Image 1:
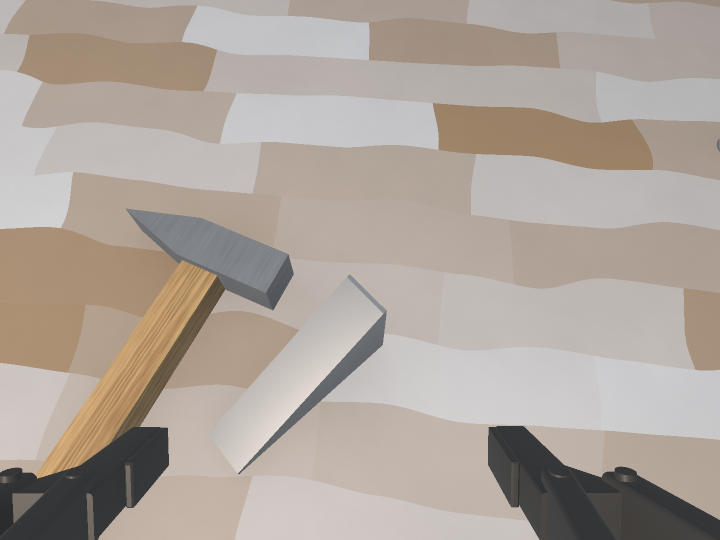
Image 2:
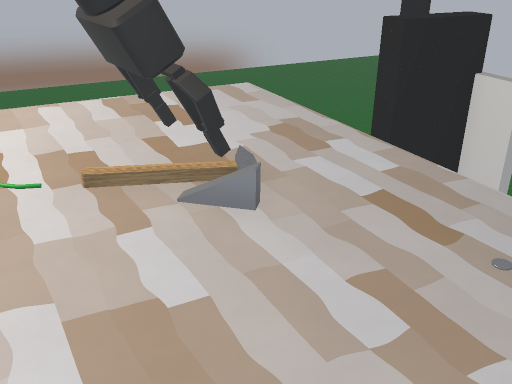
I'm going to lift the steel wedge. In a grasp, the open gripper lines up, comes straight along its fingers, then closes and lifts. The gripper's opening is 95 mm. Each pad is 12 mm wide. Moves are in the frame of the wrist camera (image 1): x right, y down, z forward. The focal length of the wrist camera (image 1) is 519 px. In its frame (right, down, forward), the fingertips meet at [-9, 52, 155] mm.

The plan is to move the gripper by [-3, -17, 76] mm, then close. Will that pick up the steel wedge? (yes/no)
no

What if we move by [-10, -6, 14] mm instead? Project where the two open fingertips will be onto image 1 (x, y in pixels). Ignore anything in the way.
[153, 414] and [445, 414]

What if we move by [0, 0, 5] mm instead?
[175, 440] and [484, 440]
